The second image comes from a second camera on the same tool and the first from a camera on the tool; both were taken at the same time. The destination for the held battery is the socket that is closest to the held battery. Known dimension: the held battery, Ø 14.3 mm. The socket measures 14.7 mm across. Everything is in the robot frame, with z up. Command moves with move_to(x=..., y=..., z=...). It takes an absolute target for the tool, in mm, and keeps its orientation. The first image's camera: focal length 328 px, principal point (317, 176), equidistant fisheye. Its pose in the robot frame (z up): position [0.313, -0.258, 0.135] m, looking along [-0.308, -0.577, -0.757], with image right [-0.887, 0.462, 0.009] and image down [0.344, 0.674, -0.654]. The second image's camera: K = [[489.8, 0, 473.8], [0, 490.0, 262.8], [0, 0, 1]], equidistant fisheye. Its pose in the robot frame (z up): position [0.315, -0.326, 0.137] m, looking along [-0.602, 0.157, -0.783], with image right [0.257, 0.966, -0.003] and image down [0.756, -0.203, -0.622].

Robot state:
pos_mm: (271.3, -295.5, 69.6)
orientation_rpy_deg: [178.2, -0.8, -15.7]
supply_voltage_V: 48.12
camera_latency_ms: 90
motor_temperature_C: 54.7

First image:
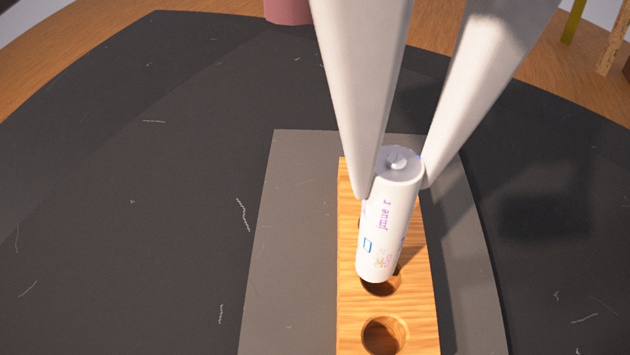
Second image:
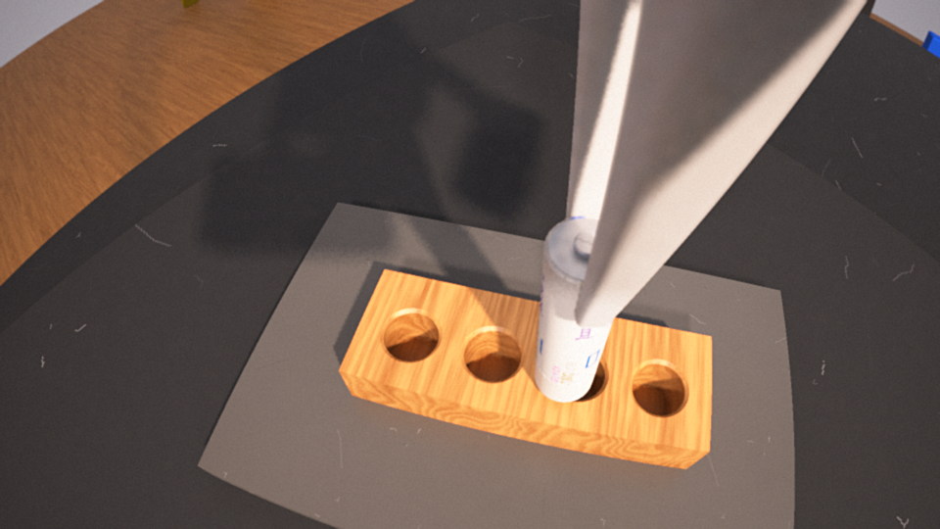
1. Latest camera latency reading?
90 ms
